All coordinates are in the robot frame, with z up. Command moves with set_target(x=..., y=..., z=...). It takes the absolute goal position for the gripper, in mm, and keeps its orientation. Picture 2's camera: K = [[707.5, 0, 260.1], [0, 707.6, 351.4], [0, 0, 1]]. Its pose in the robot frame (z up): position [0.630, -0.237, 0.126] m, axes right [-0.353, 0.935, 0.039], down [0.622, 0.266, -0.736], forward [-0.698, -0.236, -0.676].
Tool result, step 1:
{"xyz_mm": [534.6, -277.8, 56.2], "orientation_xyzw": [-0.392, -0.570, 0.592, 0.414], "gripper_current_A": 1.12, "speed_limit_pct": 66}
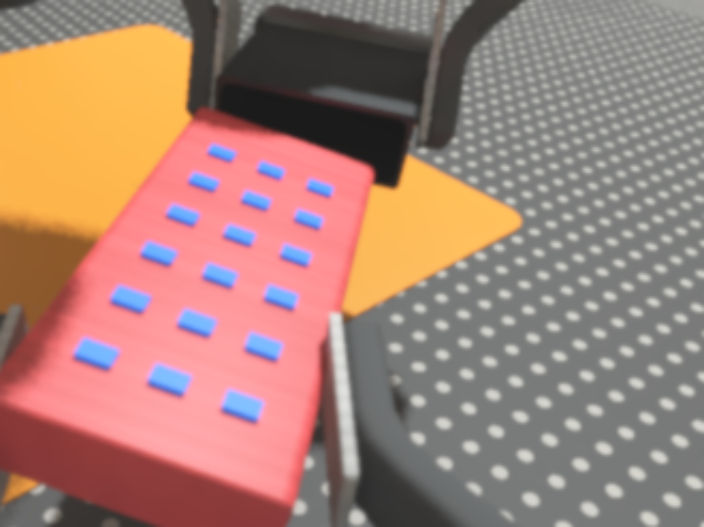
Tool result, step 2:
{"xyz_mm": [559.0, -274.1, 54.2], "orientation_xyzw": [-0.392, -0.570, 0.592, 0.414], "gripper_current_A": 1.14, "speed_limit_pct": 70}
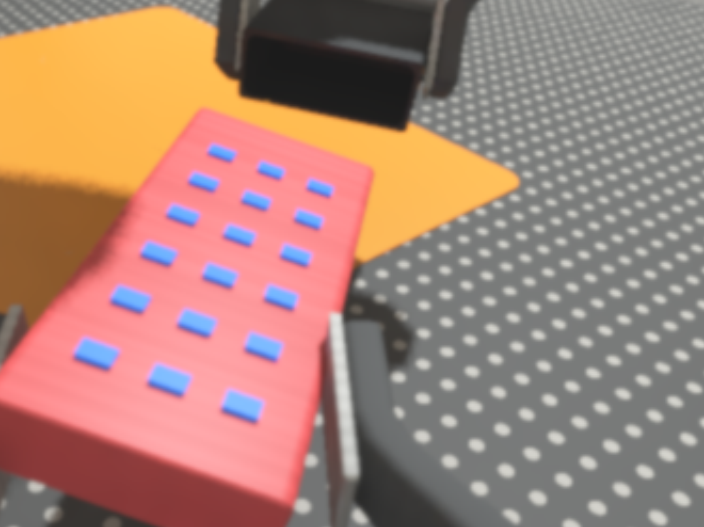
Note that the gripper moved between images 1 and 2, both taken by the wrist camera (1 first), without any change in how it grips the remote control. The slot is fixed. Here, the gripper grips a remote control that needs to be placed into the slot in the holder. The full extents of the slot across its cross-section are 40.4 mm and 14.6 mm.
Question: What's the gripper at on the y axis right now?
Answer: -274.1
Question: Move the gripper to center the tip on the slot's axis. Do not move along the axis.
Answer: set_target(x=558.8, y=-270.9, z=61.2)
